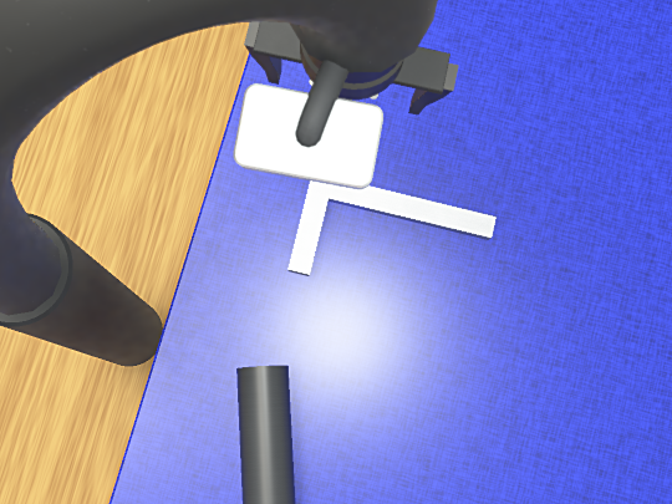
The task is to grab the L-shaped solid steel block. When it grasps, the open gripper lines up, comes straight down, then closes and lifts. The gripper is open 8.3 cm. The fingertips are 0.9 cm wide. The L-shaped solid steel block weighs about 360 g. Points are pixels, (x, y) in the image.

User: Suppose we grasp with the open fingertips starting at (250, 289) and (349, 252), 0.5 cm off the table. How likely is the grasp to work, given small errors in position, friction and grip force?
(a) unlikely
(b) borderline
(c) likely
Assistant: b
